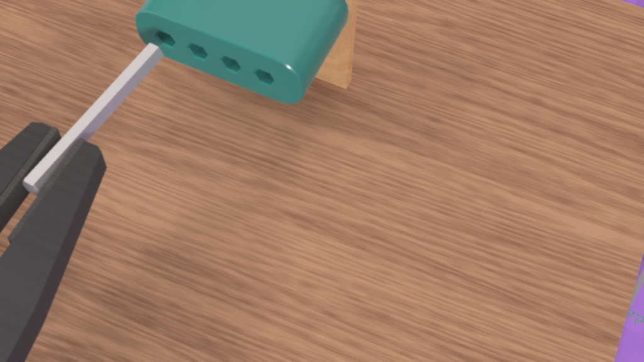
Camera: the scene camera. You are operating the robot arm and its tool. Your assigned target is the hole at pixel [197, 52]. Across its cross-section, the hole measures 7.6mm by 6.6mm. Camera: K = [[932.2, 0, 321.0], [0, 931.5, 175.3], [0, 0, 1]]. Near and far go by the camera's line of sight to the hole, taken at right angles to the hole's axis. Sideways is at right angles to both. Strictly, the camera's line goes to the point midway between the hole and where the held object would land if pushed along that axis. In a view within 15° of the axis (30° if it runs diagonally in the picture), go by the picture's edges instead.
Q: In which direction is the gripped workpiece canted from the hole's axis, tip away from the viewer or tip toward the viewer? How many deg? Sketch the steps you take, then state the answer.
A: If it were straight, the gripped workpiece would be seen about 60° from end-on
It's seen about 60° from end-on
Its tail end leans 60 - 60 = 0°
Answer: 0°

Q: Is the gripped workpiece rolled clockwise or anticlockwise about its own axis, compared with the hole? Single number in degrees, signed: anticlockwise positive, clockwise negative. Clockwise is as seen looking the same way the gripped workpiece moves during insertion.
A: 0

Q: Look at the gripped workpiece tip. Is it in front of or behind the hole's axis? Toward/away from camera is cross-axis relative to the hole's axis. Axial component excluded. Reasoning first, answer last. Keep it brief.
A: Tip at (156, 50), hole at (197, 52)
Gap along the axis ≈ 9.9 mm
Pushed straight in, it lands at (170, 29)
Its miss has a component of 2.9 px toward the viewer
Scale that way ≈ 1.51 px/mm
Offset = 2.9 / 1.51 = 1.9 mm
Answer: In front

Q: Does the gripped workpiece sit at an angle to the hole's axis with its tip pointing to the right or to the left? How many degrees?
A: 6° right

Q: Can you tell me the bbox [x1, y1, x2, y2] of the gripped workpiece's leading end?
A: [148, 43, 163, 57]

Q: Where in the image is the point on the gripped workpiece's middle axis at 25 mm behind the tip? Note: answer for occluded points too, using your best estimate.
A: (110, 100)

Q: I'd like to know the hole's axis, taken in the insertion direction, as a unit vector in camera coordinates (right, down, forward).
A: [0.42, -0.77, 0.48]

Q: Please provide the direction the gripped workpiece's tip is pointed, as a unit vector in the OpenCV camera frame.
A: [0.49, -0.71, 0.50]
